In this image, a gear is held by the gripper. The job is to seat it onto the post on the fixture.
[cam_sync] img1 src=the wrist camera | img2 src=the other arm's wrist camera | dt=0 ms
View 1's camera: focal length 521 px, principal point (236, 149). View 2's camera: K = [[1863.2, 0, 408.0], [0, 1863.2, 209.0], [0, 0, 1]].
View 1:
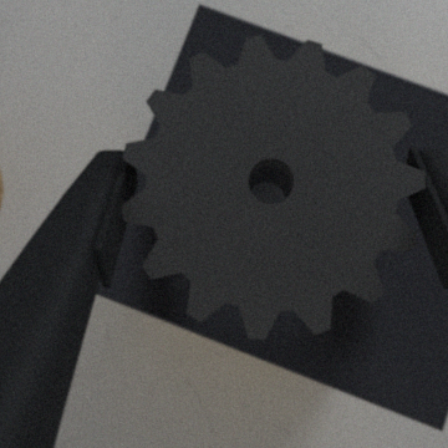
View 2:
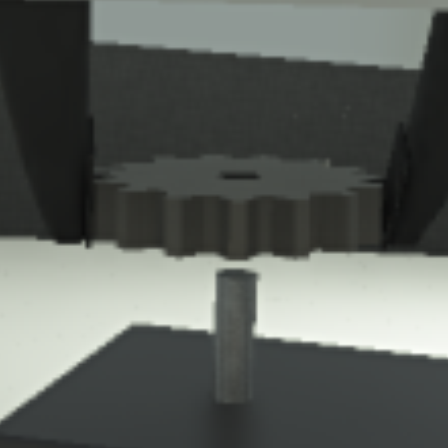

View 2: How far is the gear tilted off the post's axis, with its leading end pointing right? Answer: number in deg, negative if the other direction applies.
2
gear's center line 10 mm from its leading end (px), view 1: (271, 181)
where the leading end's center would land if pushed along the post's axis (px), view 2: (236, 270)
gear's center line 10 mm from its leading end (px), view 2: (239, 176)
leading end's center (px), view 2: (238, 231)

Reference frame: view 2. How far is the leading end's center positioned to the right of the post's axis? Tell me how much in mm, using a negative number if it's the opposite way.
-0.1

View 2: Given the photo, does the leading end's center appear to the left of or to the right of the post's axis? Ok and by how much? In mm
left, 0.1 mm
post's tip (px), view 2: (237, 273)
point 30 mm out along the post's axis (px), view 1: (277, 195)
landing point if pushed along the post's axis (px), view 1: (267, 187)

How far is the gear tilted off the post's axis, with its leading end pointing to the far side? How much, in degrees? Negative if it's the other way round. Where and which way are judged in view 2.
-1
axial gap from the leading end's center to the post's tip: 7.1 mm
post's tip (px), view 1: (266, 200)
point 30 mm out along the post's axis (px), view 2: (244, 108)

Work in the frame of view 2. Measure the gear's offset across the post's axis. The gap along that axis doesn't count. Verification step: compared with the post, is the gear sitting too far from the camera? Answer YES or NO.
YES
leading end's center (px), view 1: (269, 185)

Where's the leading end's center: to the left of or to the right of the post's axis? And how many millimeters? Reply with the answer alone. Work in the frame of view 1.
right, 0.2 mm
